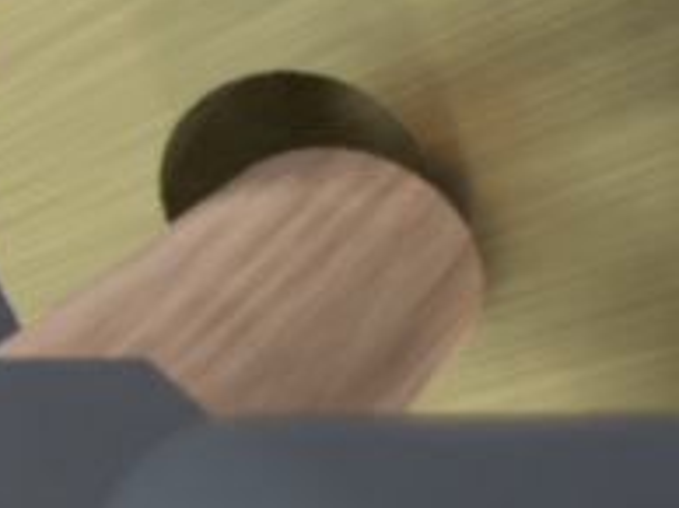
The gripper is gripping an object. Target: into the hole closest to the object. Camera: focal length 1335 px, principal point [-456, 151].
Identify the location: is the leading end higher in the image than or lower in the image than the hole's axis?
Lower
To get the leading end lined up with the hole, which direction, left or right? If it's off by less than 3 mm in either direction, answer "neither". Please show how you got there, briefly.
Leading end at [337, 265], hole at [286, 191]
Gap along the axis ≈ 3.5 mm
Pushed straight in, it lands at [346, 255]
Its miss has a component of 69.9 px right
Scale that way ≈ 12.71 px/mm
Offset = 69.9 / 12.71 = 5.5 mm
Answer: Left
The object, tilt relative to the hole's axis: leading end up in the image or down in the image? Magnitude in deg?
Up, 4°
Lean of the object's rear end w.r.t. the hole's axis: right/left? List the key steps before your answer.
Leading end at [337, 265]
30 mm back along its center line: [205, 391]
If it were straight, that would be at [233, 374]
The difference has a component of 26.8 px left
At about 15.56 px/mm, that's 26.8 / 15.56 = 1.7 mm
Its rear end leans asin(1.7 / 30) = 3° that way, so its leading end points right
Answer: Left
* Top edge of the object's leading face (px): [353, 158]
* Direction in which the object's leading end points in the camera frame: [0.71, -0.24, 0.66]
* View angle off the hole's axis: 19°
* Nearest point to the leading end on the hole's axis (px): [275, 199]
